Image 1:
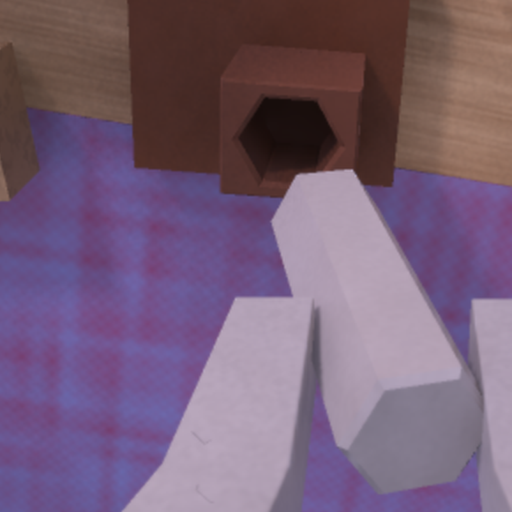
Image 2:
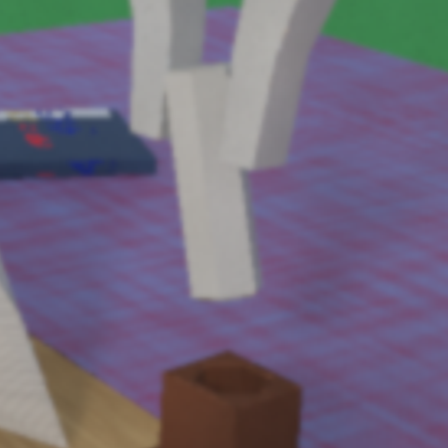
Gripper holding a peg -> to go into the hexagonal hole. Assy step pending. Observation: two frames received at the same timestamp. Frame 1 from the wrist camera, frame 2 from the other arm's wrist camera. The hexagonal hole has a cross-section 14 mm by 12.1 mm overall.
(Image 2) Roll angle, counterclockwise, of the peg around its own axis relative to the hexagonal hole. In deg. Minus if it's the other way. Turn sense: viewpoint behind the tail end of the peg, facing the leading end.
5

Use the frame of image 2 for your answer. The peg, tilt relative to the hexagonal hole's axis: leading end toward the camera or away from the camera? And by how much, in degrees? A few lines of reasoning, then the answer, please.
If it were straight, the peg would be seen about 68° from end-on
It's seen about 79° from end-on
Its tail end leans 79 - 68 = 11° away from the camera, so its leading end points toward the camera
=> toward, 11°

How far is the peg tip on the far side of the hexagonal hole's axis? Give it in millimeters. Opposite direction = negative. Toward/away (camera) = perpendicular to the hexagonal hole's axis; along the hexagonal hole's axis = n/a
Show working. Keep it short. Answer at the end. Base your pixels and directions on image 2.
Image 2: leading end at (227, 294), hexagonal hole at (232, 377)
Image 1: leading end at (324, 213), hexagonal hole at (288, 143)
Let g be the gap along the axis, d the offset away from image 2's camera, and s the offset to the right in image 2
s ≈ -1.5 mm
In image 2 it looks 14.7 mm out along the axis: 0.91 g + 0.42 d = 14.7
In image 1 it looks 6.7 mm across the axis (right is positive): 0.85 d - 0.52 s = 6.7
Solving: g = 12.9 mm, d = 7.0 mm
=> 7.0

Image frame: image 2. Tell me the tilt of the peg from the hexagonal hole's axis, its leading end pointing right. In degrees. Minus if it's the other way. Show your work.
Leading end at (227, 294)
30 mm back along its center line: (207, 130)
If it were straight, that would be at (236, 136)
The difference has a component of 29.8 px left
At about 5.62 px/mm, that's 29.8 / 5.62 = 5.3 mm
Its tail end leans asin(5.3 / 30) = 10° that way, so its leading end points right
=> 10

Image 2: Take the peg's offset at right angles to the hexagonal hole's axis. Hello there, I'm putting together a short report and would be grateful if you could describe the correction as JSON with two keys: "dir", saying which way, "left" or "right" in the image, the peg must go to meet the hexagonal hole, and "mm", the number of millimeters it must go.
{"dir": "right", "mm": 1.5}
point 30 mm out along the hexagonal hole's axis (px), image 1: (257, 244)
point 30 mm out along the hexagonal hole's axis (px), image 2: (240, 218)
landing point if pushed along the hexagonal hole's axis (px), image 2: (224, 360)
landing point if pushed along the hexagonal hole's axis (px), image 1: (331, 173)
